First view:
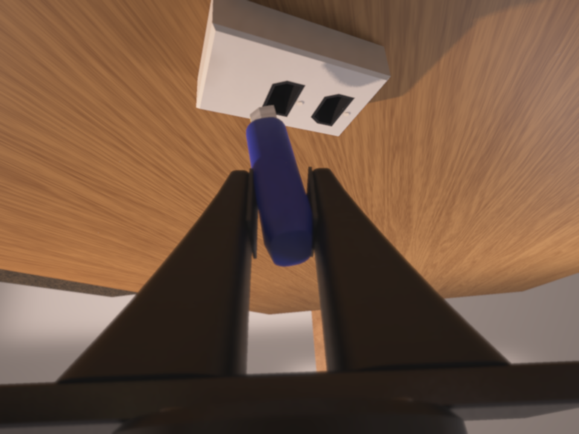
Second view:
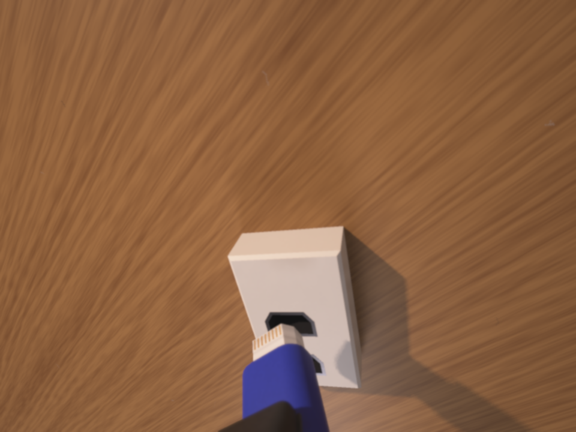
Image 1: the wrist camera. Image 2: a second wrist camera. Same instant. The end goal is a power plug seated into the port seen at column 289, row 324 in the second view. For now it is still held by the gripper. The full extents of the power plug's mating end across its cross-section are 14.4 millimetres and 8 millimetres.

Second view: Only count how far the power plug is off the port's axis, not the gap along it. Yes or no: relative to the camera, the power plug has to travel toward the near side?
No
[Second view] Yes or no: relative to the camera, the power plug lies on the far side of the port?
No
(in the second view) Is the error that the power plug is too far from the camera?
No
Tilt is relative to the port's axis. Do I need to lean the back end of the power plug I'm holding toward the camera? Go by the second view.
No.
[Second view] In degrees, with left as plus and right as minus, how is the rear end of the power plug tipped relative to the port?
-18°
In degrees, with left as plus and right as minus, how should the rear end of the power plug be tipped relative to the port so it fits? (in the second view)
+18°
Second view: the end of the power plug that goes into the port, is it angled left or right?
left
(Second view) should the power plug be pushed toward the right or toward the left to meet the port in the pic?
toward the right
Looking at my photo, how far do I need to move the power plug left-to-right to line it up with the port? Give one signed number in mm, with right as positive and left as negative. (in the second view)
+3 mm
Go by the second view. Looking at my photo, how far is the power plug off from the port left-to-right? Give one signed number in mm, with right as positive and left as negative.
-3 mm
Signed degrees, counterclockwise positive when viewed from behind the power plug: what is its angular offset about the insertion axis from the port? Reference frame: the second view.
+21
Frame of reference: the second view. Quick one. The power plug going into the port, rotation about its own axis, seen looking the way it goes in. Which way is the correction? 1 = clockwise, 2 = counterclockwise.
1
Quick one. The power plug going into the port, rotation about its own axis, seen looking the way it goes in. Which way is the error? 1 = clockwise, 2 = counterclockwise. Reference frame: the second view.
2
